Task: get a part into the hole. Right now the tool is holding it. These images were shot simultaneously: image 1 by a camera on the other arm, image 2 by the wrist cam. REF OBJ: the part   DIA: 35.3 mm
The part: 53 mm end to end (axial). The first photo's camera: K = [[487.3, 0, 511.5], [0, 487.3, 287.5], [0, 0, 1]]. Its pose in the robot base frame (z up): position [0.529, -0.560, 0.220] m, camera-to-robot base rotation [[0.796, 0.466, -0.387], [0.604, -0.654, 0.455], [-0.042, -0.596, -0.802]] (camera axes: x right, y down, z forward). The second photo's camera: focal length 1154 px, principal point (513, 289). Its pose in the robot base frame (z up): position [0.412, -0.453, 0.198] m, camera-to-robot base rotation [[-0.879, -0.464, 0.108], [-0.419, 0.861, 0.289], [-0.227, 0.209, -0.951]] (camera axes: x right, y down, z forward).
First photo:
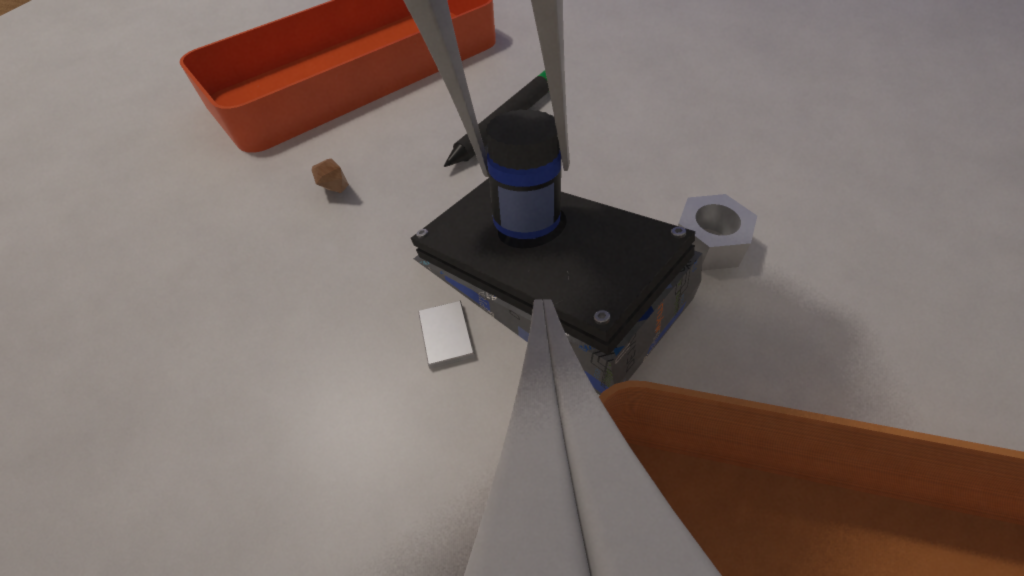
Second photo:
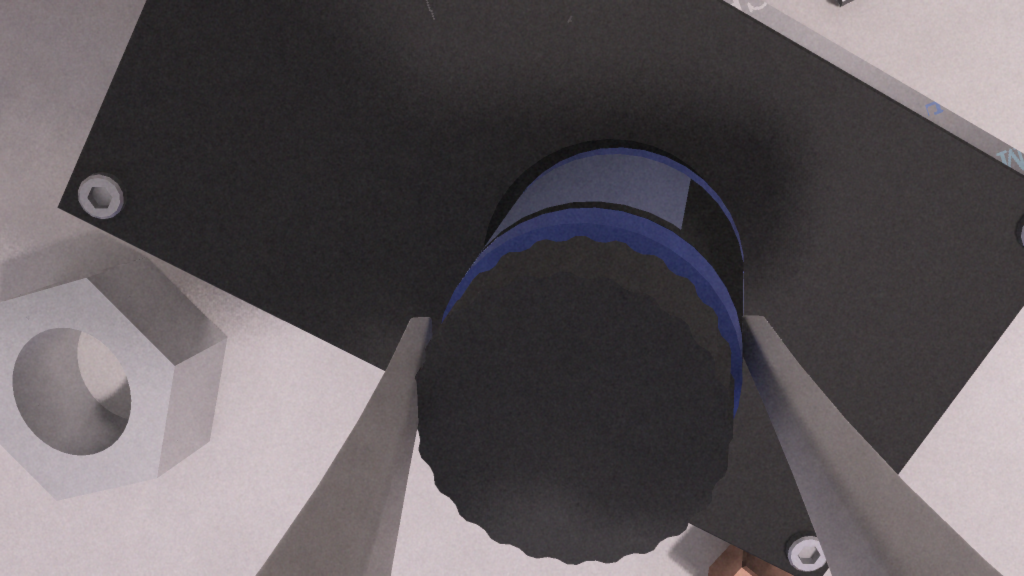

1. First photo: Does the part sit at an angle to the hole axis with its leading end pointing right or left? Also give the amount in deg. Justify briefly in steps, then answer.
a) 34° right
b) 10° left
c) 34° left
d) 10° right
Leading end at (526, 220)
50 mm back along its center line: (523, 132)
If it were straight, that would be at (504, 133)
The difference has a component of 18.4 px right
At about 2.19 px/mm, that's 18.4 / 2.19 = 8.4 mm
Its tail end leans asin(8.4 / 50) = 10° that way, so its leading end points left
So: b

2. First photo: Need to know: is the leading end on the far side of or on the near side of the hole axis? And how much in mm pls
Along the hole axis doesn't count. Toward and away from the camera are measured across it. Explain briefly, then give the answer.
The first photo: leading end at (526, 220), hole at (531, 225)
The second photo: leading end at (620, 263), hole at (607, 262)
Let g be the gap along the axis, d the offset away from the first photo's camera, and s the offset to the right in the first photo
s ≈ -1.9 mm
In the first photo it looks 3.2 mm out along the axis: 0.81 g + 0.59 d = 3.2
In the second photo it looks 0.5 mm out along the axis: 0.32 g + 0.94 d + 0.14 s = 0.5
Solving: g = 4.5 mm, d = -0.7 mm
So: 0.7 mm to the near side

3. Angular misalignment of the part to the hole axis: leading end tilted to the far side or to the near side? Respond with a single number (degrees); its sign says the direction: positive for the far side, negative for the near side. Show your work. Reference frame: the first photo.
If it were straight, the part would be seen about 55° from end-on
It's seen about 52° from end-on
Its tail end leans 55 - 52 = 3° to the near side, so its leading end points to the far side
So: 3

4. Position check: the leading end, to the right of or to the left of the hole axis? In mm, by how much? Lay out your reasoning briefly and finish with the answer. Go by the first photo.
Leading end at (526, 220), hole at (531, 225)
Gap along the axis ≈ 4.6 mm
Pushed straight in, it lands at (528, 227)
Its miss has a component of 3.6 px left
Scale that way ≈ 1.87 px/mm
Offset = 3.6 / 1.87 = 1.9 mm
So: 1.9 mm left

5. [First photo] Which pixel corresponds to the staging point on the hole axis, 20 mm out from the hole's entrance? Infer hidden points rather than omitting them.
(523, 194)

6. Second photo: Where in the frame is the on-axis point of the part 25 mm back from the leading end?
(600, 326)

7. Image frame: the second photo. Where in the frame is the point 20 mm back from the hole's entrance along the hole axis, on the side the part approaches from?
(617, 308)

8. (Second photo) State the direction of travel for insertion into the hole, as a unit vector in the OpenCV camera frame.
[0.01, -0.33, 0.94]

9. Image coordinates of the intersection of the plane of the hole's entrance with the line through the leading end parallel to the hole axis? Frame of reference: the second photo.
(618, 253)

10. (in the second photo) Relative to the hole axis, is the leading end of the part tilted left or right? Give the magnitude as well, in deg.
10° right

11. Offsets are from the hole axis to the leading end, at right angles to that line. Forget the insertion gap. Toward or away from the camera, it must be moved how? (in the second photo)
Away from the camera

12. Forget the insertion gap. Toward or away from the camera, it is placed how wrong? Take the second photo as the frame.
Too much toward the camera
